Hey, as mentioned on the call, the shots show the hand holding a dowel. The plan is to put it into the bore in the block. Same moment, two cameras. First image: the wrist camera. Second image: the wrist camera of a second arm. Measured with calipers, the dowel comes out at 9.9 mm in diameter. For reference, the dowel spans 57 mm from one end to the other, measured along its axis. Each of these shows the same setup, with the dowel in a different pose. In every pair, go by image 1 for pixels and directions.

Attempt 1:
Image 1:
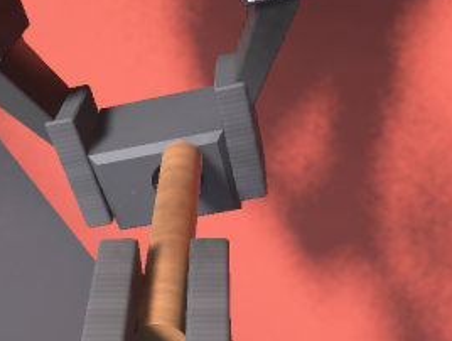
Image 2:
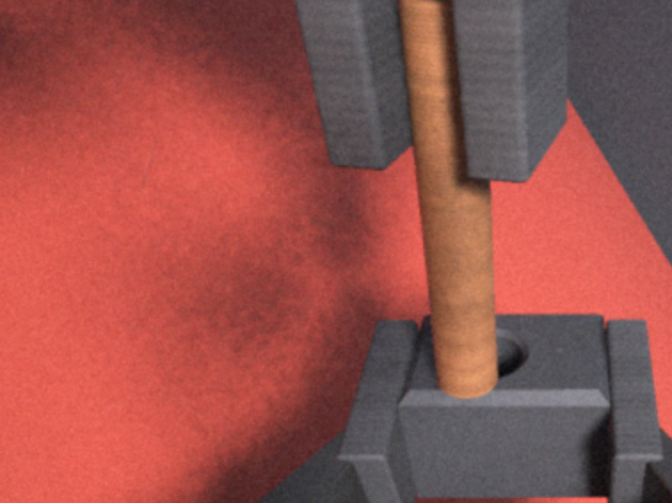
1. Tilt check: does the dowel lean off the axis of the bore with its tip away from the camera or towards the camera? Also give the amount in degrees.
towards, 2.1°
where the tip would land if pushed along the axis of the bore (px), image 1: (182, 157)
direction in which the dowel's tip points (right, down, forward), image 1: [0.04, -0.72, 0.69]

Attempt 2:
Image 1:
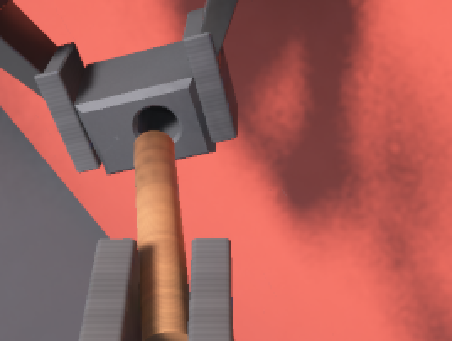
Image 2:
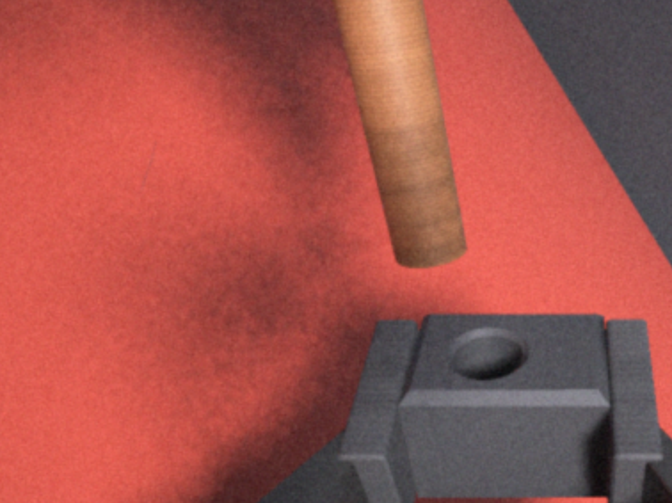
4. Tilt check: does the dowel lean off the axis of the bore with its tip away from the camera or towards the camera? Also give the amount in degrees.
towards, 4.3°
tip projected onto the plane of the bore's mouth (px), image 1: (160, 90)
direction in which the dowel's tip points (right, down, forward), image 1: [-0.11, -0.78, 0.62]

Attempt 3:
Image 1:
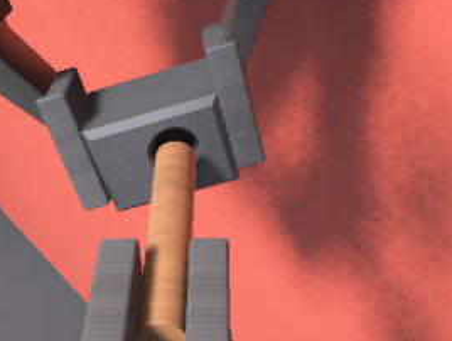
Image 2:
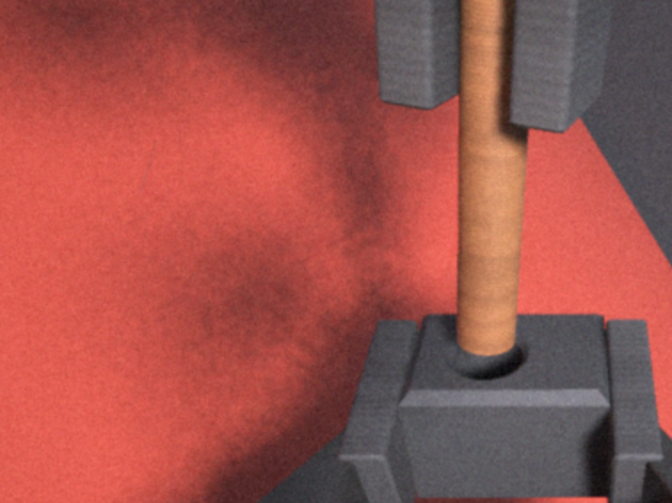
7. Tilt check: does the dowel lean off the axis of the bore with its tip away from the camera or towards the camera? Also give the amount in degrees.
towards, 5.8°
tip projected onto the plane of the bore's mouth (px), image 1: (175, 151)
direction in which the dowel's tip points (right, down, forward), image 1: [0.00, -0.72, 0.69]

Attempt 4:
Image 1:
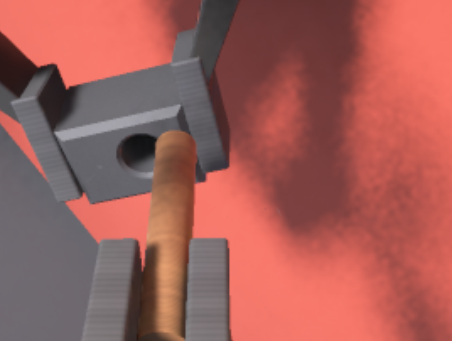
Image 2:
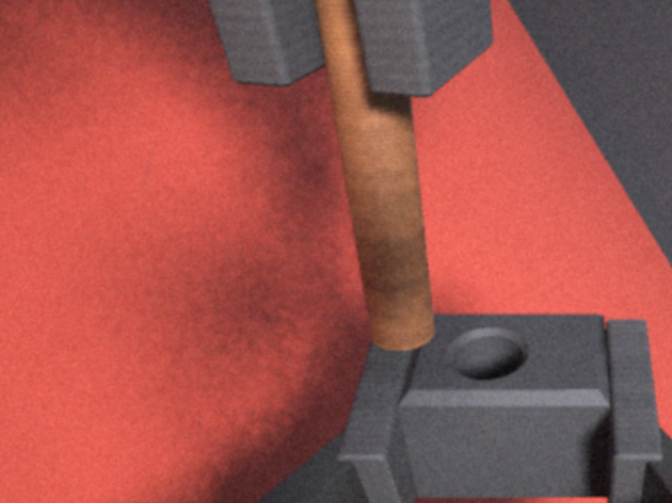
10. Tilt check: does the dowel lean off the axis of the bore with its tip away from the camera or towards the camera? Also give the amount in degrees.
towards, 5.3°
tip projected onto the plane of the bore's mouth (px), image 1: (178, 123)
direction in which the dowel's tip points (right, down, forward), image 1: [0.01, -0.78, 0.62]

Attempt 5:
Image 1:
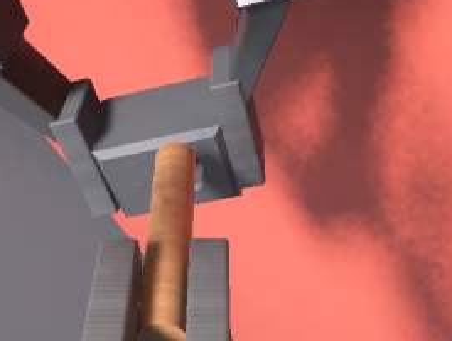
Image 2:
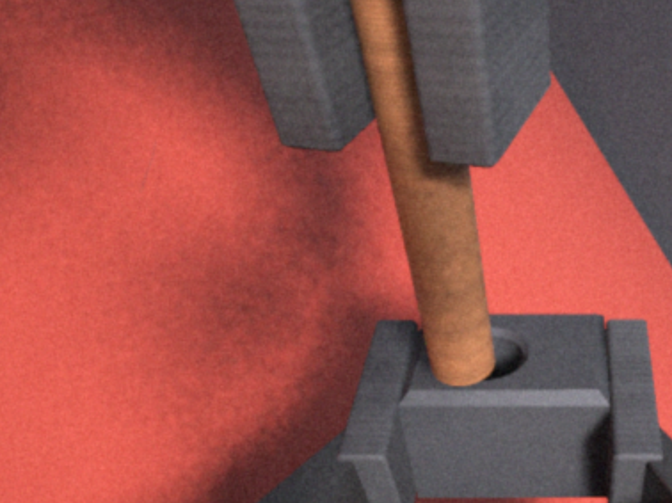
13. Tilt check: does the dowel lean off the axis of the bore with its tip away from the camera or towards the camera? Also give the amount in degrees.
away, 4.1°
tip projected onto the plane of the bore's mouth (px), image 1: (177, 141)
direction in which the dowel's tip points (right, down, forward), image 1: [0.00, -0.72, 0.69]

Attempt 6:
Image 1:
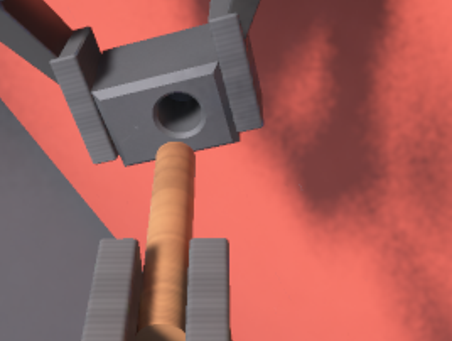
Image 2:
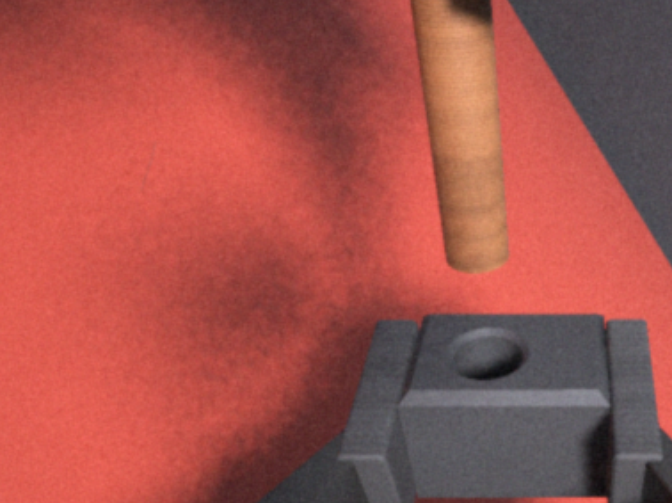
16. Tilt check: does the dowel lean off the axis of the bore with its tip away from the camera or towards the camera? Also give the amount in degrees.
0.0°
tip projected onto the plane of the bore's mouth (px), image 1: (179, 115)
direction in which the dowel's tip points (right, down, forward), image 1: [0.00, -0.72, 0.69]
